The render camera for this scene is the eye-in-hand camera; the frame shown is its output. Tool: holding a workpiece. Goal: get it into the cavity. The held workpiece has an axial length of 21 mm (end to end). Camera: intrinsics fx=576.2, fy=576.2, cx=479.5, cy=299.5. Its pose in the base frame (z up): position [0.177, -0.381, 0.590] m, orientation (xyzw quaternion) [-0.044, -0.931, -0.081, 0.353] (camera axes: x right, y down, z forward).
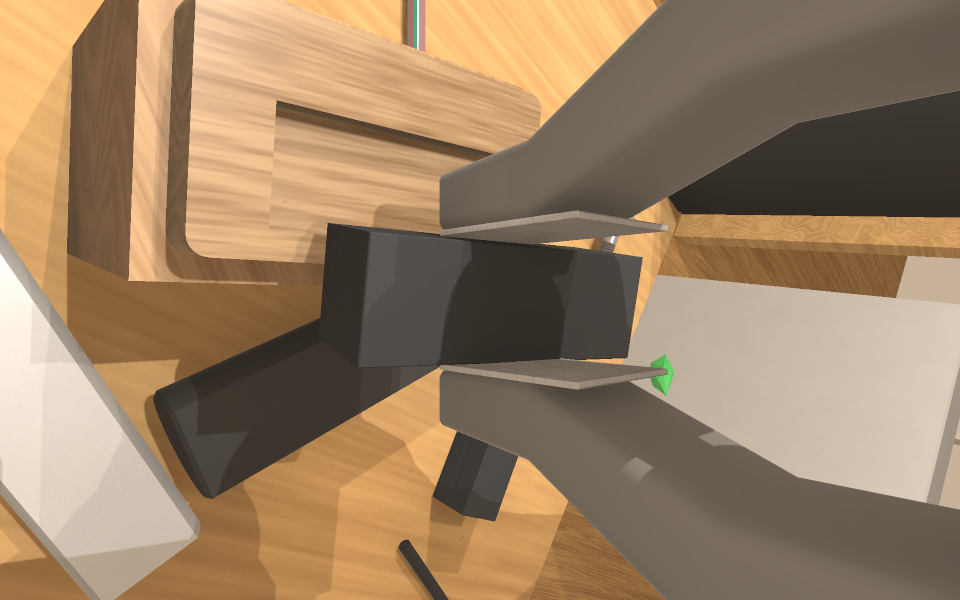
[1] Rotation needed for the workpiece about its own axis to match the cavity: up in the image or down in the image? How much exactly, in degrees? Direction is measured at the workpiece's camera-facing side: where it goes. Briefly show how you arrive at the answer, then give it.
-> Across its leading end, its midline runs from (455, 335) to (466, 236)
Matched to the cavity, that would run from (454, 335) to (466, 236)
So it's rolled about 1° down in the image
So: up, 1°
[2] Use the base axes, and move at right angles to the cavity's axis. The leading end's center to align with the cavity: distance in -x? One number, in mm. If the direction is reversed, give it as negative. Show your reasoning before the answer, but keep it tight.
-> Move down in the image ≈ -19.5 mm, along [0.12, 0.99, 0.00]
Move away from the camera ≈ -6.7 mm, along [-0.99, 0.12, 0.00]
x: -19.5 × 0.12 + -6.7 × -0.99 = 4.3 mm
So: -4.3
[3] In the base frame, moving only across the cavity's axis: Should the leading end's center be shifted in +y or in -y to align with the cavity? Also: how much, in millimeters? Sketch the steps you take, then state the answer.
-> Move down in the image ≈ -19.5 mm, along [0.12, 0.99, 0.00]
Move away from the camera ≈ -6.7 mm, along [-0.99, 0.12, 0.00]
y: -19.5 × 0.99 + -6.7 × 0.12 = -20.1 mm
So: -y, 20.1 mm
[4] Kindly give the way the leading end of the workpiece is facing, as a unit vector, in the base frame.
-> [-0.18, -0.03, -0.98]
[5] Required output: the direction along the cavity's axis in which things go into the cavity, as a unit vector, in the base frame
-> [0.00, 0.00, -1.00]
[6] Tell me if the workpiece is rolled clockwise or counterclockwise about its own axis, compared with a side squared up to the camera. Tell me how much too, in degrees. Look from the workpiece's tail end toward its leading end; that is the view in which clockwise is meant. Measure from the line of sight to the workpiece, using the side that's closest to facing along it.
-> counterclockwise, 13°
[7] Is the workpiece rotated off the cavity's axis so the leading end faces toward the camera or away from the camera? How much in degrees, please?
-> away, 10°
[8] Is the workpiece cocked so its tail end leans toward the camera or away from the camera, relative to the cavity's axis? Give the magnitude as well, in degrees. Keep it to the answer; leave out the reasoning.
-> toward, 10°
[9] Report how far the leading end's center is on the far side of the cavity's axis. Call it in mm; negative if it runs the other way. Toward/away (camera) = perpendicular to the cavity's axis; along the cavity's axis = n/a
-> +6.7
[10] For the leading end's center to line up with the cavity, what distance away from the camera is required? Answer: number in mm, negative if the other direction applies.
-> -6.7
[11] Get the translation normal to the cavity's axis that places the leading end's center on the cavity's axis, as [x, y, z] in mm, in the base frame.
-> [4.3, -20.1, 0.0]
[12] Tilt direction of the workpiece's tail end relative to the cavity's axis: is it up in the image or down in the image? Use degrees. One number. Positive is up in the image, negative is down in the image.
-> -3
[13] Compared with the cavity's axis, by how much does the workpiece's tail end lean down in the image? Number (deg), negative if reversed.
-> +3
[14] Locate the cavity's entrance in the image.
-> (411, 188)
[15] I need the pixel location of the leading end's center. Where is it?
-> (460, 286)
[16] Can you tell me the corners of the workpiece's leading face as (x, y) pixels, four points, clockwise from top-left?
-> (327, 222), (573, 246), (561, 334), (318, 336)
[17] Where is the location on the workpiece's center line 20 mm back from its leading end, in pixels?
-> (515, 304)
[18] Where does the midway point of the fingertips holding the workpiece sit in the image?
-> (488, 299)
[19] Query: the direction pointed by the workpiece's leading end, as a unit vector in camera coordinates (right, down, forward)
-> [-0.52, -0.17, 0.84]
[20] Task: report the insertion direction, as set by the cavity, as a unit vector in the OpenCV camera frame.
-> [-0.66, -0.12, 0.74]
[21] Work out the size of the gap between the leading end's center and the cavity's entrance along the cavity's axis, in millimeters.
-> 9.6 mm
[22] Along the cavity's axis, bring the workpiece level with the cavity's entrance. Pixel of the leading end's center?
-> (432, 282)
